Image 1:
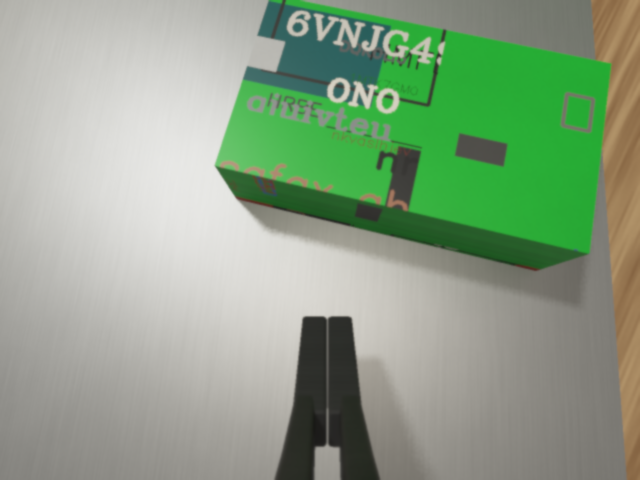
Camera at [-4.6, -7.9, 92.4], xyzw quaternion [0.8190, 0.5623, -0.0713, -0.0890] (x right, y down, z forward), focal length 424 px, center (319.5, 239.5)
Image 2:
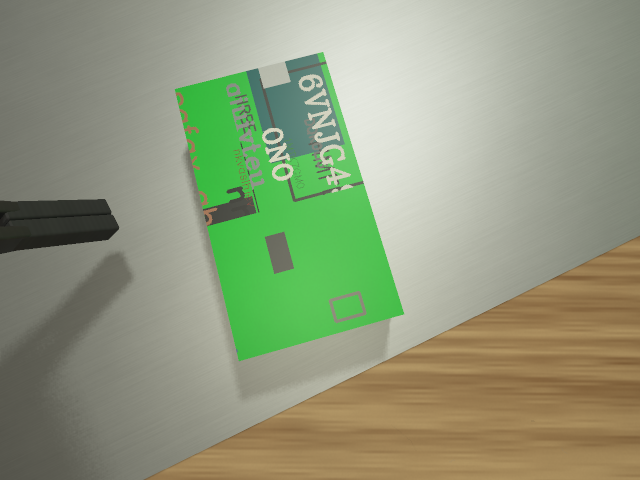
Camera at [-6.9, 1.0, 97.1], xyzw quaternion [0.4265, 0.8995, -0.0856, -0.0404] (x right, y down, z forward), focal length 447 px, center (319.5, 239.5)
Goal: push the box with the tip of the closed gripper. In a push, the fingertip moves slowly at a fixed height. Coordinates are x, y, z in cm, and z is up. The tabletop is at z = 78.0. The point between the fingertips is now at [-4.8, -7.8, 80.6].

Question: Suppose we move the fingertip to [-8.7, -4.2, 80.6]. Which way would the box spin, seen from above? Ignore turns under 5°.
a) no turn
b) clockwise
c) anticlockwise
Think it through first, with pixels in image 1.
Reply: The push goes from [327, 330] to [392, 162].
In image 1, it goes mostly up.
The center of mass is at [407, 137]. Projected to the push's height, it's at [413, 121].
The push's line passes through the center of mass.
Pushing up, through the center of mass, slides it with almost no turn.
Answer: a
